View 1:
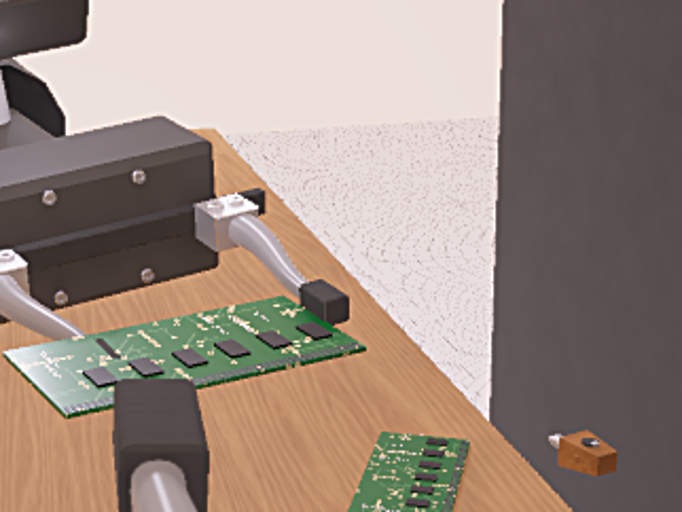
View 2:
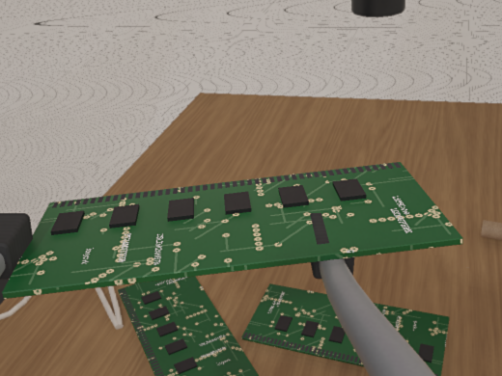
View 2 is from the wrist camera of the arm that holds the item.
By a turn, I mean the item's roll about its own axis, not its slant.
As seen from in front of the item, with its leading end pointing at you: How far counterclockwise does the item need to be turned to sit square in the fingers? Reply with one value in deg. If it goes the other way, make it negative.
6

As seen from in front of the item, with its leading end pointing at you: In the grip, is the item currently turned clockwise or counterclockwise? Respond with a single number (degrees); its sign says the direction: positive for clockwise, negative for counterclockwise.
6

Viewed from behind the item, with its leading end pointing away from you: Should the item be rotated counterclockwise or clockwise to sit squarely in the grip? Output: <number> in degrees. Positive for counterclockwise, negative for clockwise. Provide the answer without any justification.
-6

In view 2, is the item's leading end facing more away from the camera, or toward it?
Away
